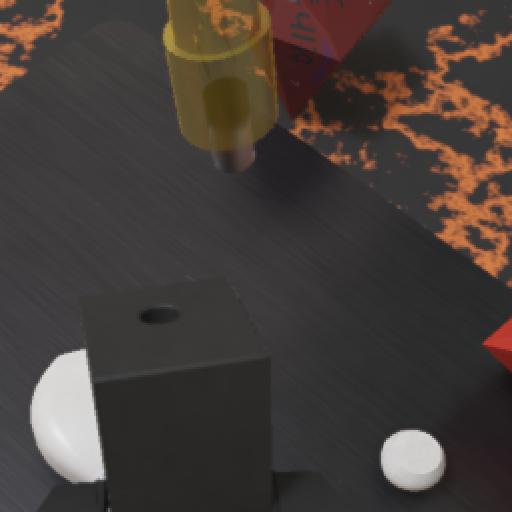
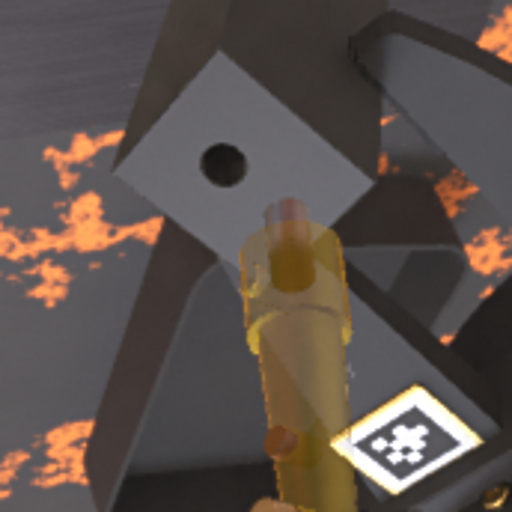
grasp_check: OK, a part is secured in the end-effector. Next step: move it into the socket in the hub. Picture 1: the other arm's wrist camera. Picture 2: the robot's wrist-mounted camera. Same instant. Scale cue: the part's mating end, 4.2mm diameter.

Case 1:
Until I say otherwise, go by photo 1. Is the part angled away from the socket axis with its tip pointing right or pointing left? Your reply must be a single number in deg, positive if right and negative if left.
6
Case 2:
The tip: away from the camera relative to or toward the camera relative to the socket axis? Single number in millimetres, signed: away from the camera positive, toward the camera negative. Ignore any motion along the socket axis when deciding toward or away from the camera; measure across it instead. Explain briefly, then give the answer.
Photo 1: tip at (234, 160), socket at (160, 314)
Photo 2: tip at (285, 211), socket at (223, 165)
Let g be the gap along the axis, d the offset away from photo 1's camera, and s the offset to the right in photo 1
s ≈ 9.1 mm
In photo 1 it looks 14.6 mm out along the axis: 0.91 g + 0.41 d - 0.02 s = 14.6
In photo 2 it looks 6.8 mm across the axis (right is positive): -0.81 d + 0.58 s = 6.8
Solving: g = 17.1 mm, d = -1.9 mm
So: -1.9
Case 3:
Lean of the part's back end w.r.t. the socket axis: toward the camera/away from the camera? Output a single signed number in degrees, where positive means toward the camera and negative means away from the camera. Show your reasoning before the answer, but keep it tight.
If it were straight, the part would be seen about 74° from end-on
It's seen about 52° from end-on
Its back end leans 74 - 52 = 22° toward the camera, so its tip points away from the camera
So: 22
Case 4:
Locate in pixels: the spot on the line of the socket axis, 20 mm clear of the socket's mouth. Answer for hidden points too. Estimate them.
(143, 133)
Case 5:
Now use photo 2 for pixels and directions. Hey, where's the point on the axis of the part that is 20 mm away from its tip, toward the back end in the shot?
(306, 390)
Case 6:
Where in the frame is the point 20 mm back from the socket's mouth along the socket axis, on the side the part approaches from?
(200, 266)
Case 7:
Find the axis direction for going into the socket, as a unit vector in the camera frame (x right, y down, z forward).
[0.08, -0.70, 0.71]
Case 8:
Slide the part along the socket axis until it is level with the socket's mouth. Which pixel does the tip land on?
(298, 128)
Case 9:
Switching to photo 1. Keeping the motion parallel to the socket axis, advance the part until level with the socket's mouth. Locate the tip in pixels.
(239, 314)
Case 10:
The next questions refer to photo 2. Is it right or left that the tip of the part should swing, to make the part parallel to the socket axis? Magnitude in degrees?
Right, 13 degrees
